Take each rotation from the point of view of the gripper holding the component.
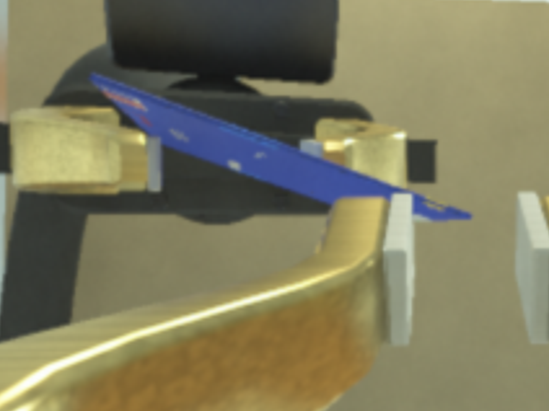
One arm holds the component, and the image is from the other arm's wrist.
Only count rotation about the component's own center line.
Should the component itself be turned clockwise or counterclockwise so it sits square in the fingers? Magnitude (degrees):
19.5° clockwise
